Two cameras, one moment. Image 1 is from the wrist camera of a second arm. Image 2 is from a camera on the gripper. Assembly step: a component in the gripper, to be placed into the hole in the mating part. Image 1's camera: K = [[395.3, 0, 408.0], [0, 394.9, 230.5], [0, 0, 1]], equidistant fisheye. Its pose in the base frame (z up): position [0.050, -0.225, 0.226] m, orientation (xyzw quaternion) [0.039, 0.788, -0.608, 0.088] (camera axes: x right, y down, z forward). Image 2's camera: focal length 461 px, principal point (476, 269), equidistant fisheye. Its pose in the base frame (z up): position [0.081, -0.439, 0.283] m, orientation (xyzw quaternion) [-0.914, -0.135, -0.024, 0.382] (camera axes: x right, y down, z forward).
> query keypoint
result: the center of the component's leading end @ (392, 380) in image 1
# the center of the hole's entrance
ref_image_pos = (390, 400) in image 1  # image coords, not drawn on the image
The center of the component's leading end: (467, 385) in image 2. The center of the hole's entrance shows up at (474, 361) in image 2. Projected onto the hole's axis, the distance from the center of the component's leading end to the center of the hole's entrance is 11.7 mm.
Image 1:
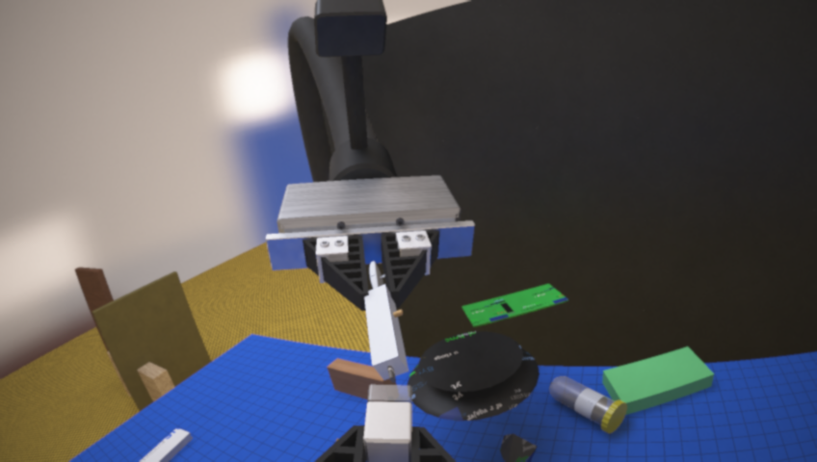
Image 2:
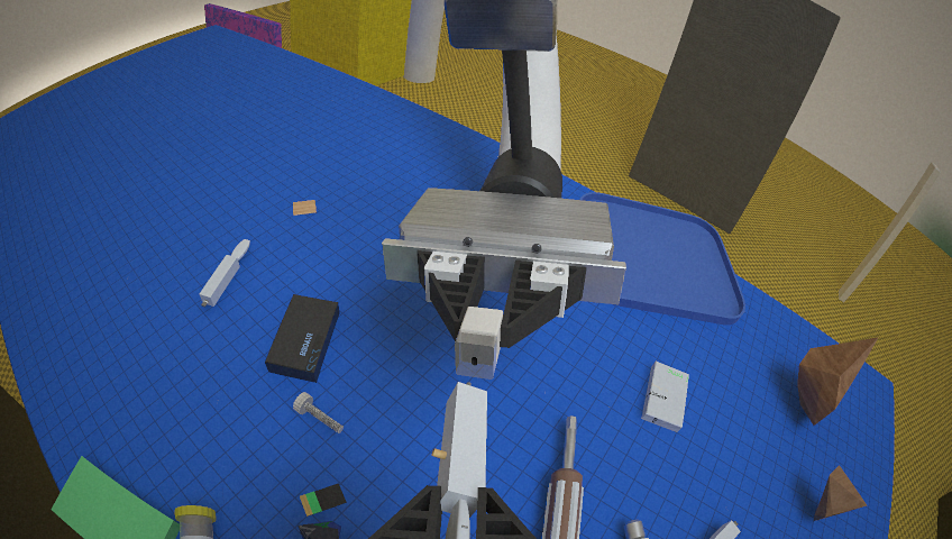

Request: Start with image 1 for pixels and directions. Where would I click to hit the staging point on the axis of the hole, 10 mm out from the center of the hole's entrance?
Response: (392, 380)
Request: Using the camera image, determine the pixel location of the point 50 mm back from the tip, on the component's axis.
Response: (379, 299)
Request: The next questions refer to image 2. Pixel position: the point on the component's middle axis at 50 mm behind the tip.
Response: (459, 499)
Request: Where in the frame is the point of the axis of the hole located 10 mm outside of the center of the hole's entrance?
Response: (468, 379)
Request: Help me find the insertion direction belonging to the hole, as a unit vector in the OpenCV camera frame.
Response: [0.19, -0.52, 0.83]
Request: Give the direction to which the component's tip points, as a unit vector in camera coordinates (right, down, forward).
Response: [0.03, -0.47, 0.88]
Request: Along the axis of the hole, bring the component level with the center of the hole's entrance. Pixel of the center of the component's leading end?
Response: (473, 364)
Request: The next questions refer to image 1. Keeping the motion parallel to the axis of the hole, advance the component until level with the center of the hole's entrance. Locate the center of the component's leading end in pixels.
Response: (391, 403)
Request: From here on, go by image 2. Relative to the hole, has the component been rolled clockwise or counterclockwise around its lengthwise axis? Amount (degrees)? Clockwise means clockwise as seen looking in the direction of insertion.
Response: Hard to tell from this view: probably between 47° clockwise and 14° clockwise. I'd look again from closer, or from another side.
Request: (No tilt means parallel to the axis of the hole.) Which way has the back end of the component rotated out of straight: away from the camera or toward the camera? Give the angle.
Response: Toward the camera, 6°
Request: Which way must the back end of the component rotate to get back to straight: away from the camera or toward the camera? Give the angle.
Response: Away from the camera, 6°
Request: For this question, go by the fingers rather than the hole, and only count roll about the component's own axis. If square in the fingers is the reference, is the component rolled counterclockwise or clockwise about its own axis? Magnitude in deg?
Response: Unclear from this view: somewhere between 32° clockwise and 1° counterclockwise. I'd look again from closer, or from another side.
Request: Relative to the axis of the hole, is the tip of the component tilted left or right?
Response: Left
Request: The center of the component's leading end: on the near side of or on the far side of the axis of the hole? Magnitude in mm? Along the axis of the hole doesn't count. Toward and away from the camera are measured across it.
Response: Far side, 2 mm
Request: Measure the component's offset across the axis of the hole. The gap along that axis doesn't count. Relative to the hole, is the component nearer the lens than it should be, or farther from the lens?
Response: Farther
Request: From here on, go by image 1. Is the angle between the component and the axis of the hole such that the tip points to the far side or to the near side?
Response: Far side
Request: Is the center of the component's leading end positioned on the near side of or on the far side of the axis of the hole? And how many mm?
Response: Far side, 2 mm
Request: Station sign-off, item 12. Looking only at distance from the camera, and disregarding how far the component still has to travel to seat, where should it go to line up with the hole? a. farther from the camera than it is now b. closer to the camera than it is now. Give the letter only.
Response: b
